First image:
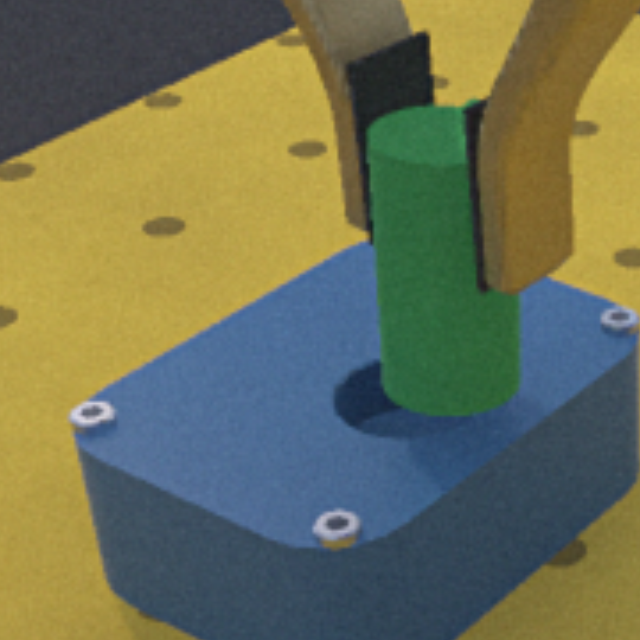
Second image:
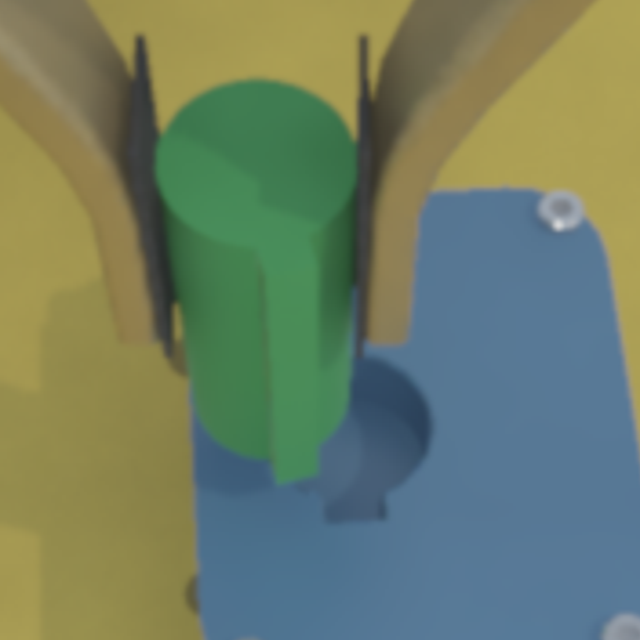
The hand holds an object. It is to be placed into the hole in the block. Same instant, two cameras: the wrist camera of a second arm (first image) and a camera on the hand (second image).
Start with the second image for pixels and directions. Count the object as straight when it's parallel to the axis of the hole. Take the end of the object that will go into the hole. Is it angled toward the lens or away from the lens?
Away from the lens

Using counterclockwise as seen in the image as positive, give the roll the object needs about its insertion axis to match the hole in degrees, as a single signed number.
-11.2

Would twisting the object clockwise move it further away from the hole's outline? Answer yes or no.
No

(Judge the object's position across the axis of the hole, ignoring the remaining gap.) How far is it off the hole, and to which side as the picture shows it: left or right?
9 mm to the left

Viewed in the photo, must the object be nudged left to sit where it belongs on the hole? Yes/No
No
